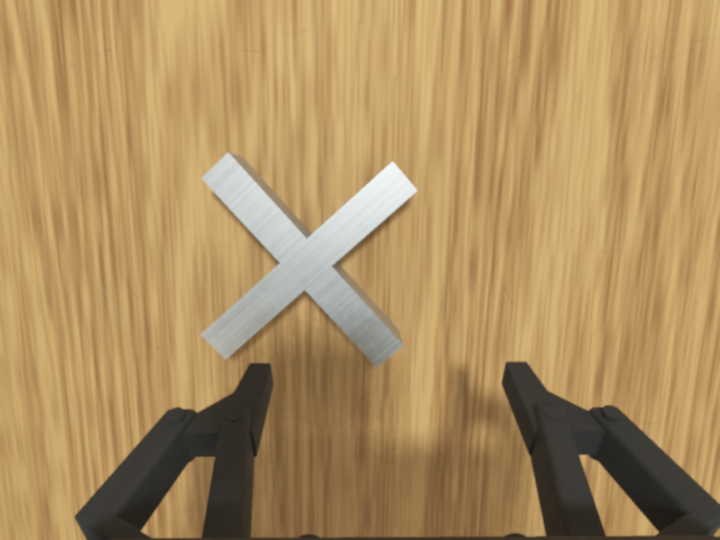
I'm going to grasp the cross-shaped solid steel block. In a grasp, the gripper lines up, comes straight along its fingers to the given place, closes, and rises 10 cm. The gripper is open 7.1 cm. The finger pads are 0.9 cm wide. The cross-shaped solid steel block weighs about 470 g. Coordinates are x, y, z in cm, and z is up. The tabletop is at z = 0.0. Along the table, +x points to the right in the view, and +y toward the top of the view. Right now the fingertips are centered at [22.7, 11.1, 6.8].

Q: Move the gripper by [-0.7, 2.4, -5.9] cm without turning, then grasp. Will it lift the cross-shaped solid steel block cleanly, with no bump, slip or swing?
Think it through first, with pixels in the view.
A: Open fingertips: [281, 266] and [446, 265]
Their height above the table: 0.9 cm
Way in: a finger hits the cross-shaped solid steel block at [275, 292].
Answer: No

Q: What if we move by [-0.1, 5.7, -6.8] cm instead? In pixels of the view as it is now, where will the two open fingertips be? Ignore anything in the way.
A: [295, 187] and [458, 186]

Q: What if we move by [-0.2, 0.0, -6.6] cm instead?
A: [294, 315] and [451, 315]

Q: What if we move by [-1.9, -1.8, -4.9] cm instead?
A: [251, 366] and [418, 365]

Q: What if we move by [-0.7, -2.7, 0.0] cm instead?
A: [254, 454] and [477, 453]

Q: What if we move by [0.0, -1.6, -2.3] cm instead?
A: [286, 389] and [480, 388]
